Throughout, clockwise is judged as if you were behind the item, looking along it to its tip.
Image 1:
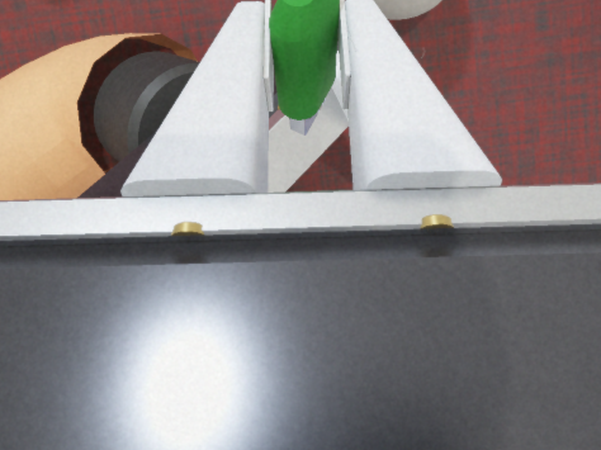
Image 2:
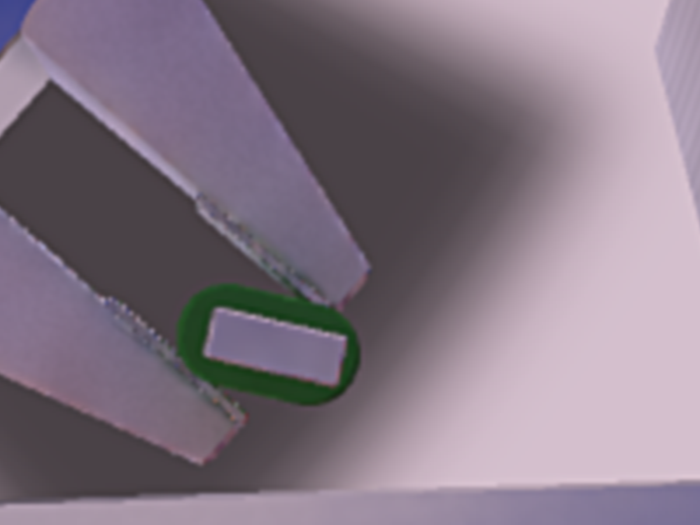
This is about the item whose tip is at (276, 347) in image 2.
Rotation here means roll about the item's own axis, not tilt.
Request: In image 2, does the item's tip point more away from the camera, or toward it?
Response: toward
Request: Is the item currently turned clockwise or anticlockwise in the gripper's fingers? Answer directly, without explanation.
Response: clockwise
